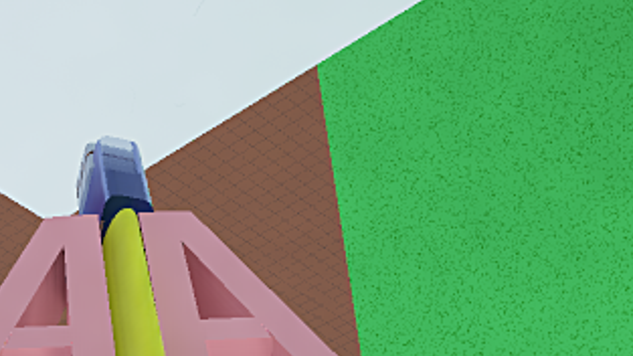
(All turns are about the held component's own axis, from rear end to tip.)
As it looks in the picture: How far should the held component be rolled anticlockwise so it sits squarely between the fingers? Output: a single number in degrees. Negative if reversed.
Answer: 15
